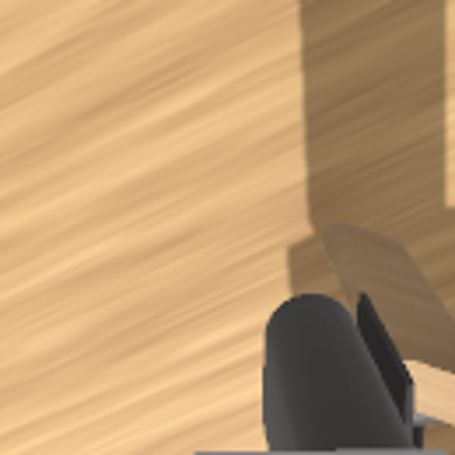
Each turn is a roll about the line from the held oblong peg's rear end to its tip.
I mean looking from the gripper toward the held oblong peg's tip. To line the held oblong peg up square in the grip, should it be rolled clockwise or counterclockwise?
Counterclockwise

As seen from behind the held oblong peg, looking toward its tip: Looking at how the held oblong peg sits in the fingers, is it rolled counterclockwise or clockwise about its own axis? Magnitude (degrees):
20° clockwise

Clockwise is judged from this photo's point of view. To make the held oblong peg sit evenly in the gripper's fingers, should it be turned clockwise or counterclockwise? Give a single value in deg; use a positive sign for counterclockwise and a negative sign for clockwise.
+20

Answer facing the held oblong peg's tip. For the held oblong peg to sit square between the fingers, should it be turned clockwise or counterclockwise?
Clockwise
